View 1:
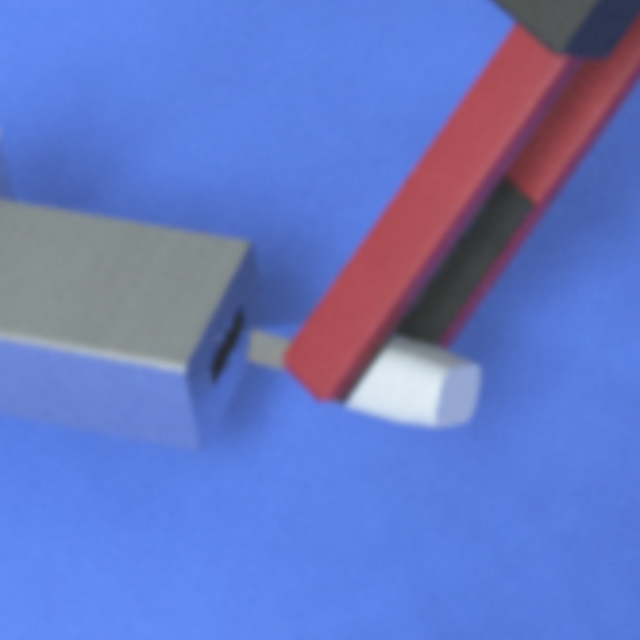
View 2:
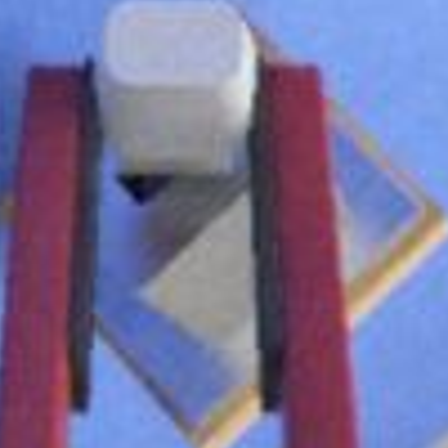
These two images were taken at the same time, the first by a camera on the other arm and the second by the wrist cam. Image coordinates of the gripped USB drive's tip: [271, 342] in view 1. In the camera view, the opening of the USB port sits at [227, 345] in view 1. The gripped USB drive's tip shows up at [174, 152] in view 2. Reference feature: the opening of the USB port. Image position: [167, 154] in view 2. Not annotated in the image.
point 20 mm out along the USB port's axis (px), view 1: [356, 368]
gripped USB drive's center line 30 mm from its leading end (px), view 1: [450, 393]
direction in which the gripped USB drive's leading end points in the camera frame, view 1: [-0.90, -0.14, 0.42]
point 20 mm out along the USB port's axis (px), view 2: [124, 103]
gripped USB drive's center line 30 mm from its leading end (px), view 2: [174, 47]
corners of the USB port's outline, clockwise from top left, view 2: [112, 177], [194, 100], [223, 131], [140, 208]
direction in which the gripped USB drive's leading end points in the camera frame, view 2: [0.00, 0.38, 0.92]
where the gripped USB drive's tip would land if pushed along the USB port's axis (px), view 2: [189, 170]
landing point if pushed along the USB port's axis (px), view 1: [223, 333]
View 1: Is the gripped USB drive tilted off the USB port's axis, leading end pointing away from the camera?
yes
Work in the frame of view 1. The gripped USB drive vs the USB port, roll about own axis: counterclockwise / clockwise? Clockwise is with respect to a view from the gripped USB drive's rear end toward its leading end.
clockwise
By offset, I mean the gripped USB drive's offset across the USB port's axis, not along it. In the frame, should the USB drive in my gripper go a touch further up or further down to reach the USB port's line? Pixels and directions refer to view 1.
down
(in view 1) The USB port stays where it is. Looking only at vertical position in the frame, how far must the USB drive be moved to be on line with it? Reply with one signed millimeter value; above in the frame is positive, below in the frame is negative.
-1.5 mm
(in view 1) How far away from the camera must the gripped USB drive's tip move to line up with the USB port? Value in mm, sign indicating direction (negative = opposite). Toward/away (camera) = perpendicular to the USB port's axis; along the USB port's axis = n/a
2.7
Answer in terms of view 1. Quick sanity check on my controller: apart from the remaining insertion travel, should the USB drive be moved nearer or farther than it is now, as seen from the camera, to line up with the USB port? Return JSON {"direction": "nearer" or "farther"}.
{"direction": "farther"}
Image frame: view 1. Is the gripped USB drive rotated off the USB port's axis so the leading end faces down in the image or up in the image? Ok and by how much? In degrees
up, 5 degrees
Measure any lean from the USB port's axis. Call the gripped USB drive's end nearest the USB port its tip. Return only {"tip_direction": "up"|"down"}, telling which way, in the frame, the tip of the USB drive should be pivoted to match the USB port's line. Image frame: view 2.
{"tip_direction": "up"}
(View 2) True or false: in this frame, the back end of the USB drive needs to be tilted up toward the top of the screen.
False
